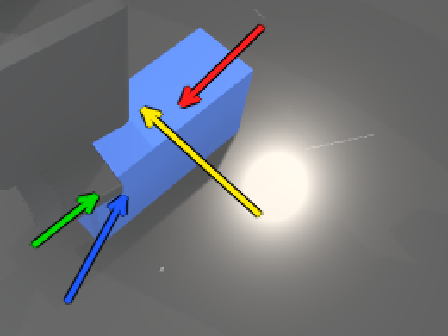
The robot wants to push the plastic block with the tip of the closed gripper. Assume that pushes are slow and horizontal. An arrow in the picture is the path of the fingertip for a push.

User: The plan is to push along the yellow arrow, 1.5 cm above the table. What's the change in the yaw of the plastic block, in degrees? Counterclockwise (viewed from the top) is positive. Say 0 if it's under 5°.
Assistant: 47
